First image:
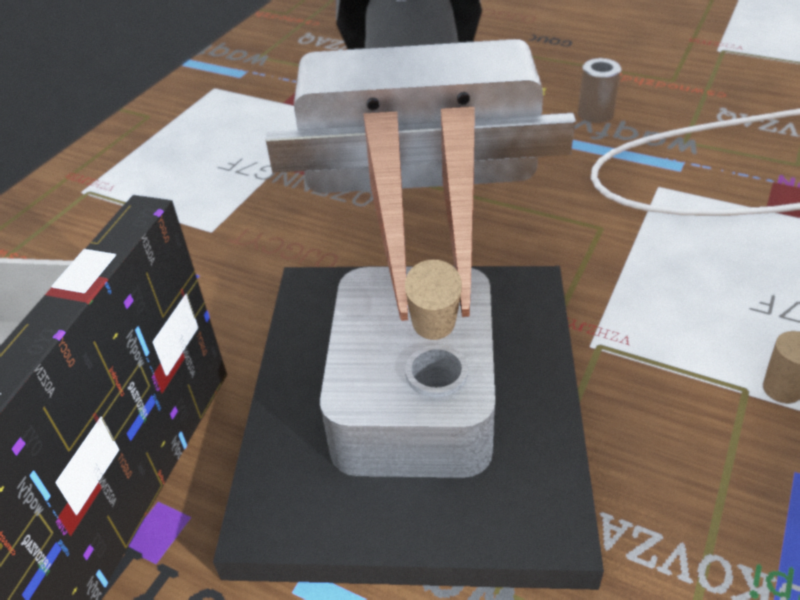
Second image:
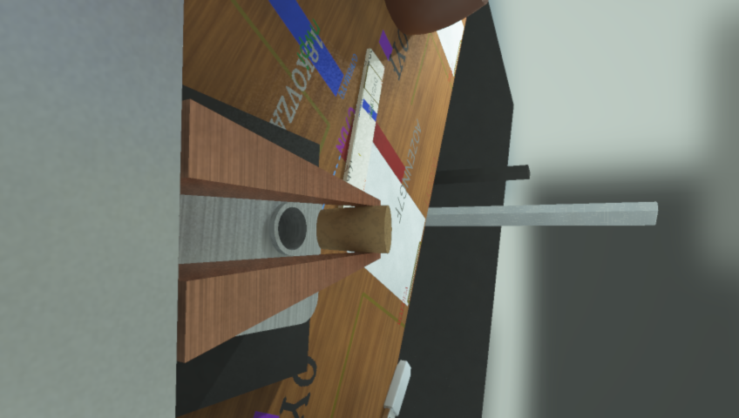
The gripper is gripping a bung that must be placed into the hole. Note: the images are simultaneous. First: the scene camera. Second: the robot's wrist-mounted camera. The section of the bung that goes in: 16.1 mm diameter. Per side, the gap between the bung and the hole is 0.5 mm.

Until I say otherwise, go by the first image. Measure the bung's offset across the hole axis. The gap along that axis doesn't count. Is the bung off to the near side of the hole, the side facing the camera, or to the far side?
far

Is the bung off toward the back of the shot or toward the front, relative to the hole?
Toward the back

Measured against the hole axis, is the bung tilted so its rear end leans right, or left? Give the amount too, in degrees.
1 degree right

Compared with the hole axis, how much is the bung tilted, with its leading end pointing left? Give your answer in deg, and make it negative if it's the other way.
1

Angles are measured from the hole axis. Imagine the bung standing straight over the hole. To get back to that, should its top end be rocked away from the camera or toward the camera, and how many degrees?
Away from the camera, 18 degrees.

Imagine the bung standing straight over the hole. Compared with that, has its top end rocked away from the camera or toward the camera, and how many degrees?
Toward the camera, 18 degrees.
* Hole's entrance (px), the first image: [436, 368]
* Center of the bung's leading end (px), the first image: [433, 319]
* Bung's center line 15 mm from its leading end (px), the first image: [433, 298]
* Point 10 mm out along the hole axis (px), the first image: [435, 348]
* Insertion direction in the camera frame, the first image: [0.05, 0.73, 0.69]
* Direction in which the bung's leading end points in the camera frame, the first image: [0.04, 0.47, 0.88]
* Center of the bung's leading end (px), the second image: [322, 229]
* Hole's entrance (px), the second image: [293, 228]
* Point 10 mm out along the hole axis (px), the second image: [313, 228]
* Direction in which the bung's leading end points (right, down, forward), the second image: [-0.98, 0.01, 0.18]
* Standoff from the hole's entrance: 18.1 mm
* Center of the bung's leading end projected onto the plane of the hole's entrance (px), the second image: [284, 229]
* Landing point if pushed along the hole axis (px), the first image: [434, 357]

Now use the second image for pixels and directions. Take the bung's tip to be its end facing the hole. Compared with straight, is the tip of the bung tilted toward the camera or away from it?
The tip is tilted 18° toward the camera.

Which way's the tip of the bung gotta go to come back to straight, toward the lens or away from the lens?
Away

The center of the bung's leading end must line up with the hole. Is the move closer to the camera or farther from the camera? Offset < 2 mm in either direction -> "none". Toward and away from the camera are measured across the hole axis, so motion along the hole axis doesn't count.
Farther

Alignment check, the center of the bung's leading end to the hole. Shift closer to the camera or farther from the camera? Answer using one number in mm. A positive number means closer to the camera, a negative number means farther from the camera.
-5.1
